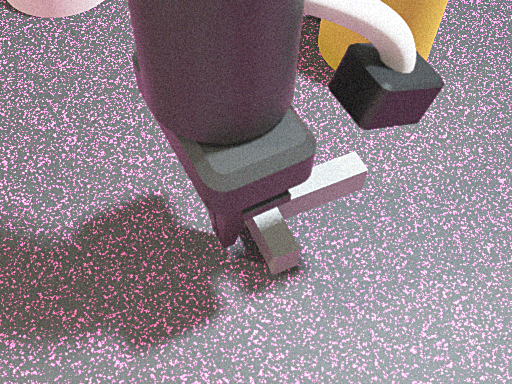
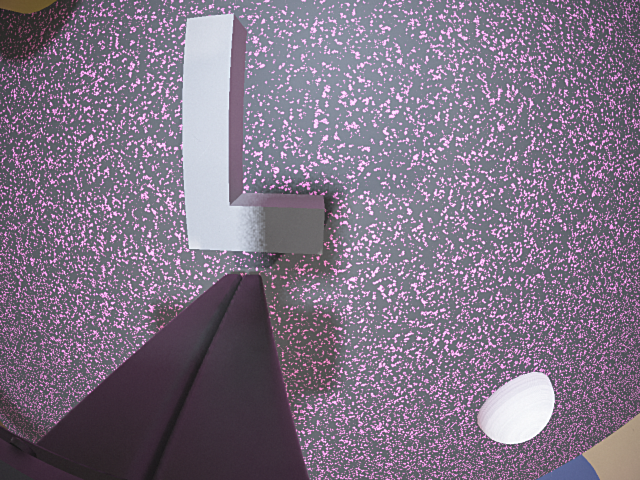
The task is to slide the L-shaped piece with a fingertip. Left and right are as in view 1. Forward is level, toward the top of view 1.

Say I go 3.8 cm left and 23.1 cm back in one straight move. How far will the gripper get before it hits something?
About 16.0 cm
